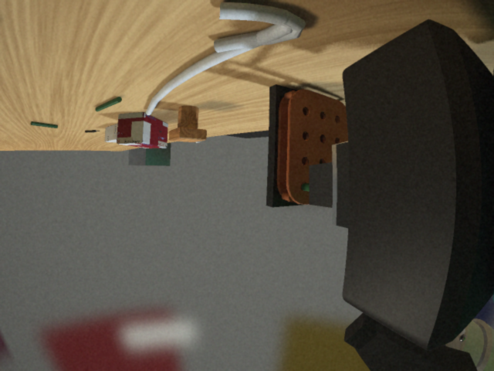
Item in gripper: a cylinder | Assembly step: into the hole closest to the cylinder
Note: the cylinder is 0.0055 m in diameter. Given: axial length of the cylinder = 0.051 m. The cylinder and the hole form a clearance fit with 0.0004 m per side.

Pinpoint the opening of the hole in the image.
(304, 186)
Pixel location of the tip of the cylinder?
(304, 187)
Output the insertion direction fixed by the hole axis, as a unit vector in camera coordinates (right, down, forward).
[-0.48, -0.09, 0.87]
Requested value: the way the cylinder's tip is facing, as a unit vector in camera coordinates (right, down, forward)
[-0.27, 0.00, 0.96]
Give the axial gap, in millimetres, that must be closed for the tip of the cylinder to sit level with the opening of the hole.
0.8 mm
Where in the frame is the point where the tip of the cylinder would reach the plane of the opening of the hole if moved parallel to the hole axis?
(304, 186)
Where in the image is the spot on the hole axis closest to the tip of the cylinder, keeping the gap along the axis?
(304, 186)
